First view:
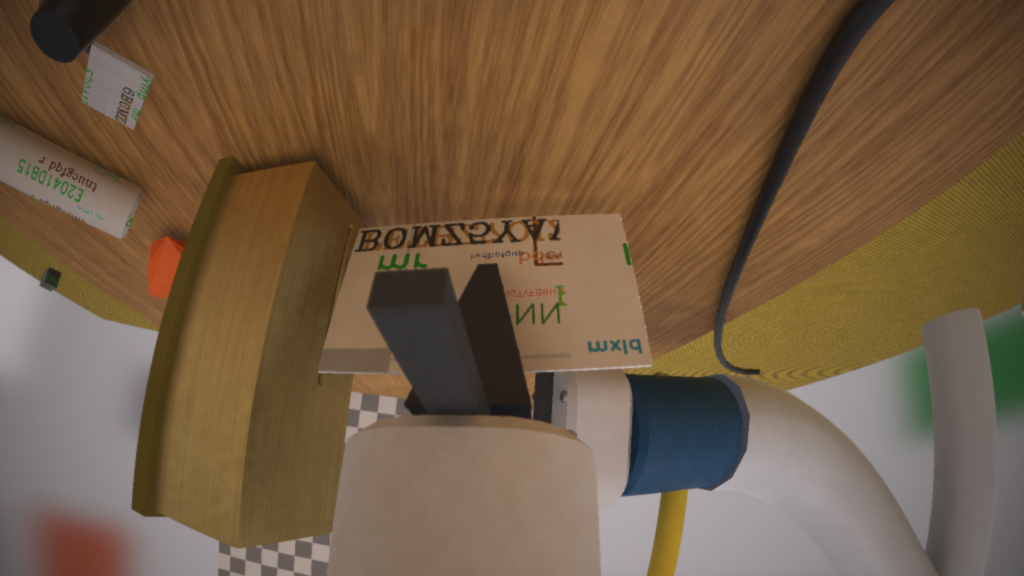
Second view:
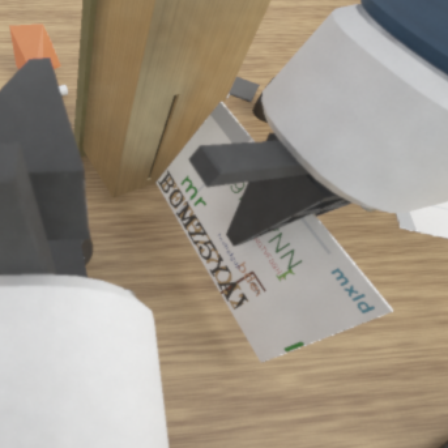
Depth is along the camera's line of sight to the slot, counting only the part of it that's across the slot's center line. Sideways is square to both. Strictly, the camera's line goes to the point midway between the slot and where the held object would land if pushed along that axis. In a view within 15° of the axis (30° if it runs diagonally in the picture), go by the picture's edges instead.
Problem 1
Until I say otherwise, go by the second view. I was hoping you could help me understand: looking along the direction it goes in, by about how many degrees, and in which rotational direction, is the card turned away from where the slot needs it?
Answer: 15.8° clockwise

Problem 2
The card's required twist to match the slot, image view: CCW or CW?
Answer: CCW

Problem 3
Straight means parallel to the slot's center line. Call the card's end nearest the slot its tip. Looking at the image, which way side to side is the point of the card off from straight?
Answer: Right

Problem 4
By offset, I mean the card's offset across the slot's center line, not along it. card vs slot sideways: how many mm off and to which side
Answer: 7 mm, right

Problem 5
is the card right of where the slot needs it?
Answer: yes
